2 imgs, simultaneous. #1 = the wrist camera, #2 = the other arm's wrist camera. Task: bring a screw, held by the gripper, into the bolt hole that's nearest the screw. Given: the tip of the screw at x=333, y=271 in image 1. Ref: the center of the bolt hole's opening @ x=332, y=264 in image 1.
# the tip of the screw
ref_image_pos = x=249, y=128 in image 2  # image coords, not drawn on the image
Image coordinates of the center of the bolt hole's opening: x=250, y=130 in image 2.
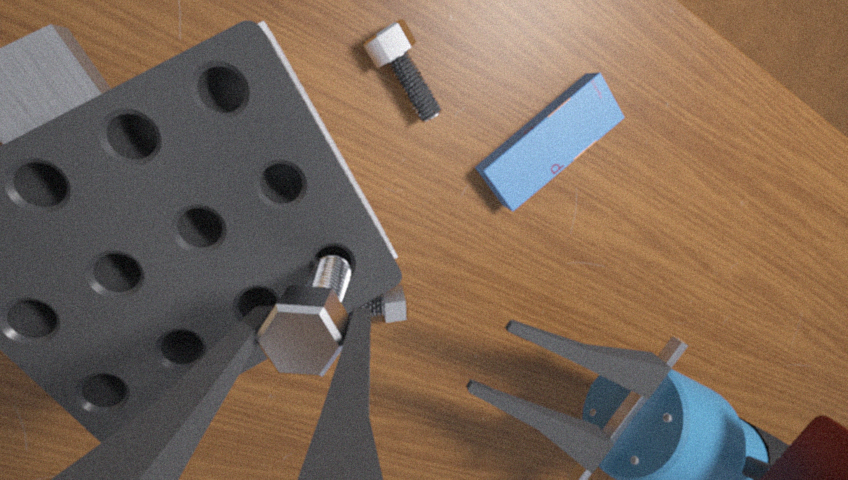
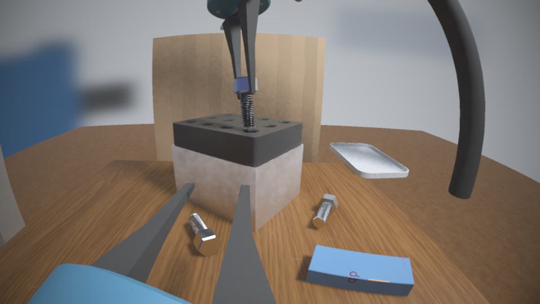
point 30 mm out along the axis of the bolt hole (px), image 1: x=336, y=293
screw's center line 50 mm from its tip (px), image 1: x=305, y=330
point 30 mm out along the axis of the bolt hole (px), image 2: x=250, y=105
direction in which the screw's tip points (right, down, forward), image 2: [0.09, 0.99, 0.11]
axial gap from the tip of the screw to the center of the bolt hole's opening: 3 mm
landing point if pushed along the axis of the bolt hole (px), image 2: x=249, y=130
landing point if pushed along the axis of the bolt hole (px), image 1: x=332, y=268

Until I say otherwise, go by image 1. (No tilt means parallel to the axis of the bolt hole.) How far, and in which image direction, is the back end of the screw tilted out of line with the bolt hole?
13° to the left

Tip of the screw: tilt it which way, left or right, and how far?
13° to the left

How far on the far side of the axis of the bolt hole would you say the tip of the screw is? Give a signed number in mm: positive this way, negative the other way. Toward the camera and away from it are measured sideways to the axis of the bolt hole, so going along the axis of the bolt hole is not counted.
+2

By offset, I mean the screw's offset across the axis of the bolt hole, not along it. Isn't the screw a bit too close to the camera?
No

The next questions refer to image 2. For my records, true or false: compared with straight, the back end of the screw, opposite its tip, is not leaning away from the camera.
False

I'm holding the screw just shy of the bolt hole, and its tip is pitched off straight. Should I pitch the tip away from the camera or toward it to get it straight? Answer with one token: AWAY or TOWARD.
AWAY

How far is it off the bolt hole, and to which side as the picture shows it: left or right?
2 mm to the left

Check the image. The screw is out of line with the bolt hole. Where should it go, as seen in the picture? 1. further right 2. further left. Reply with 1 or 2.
1
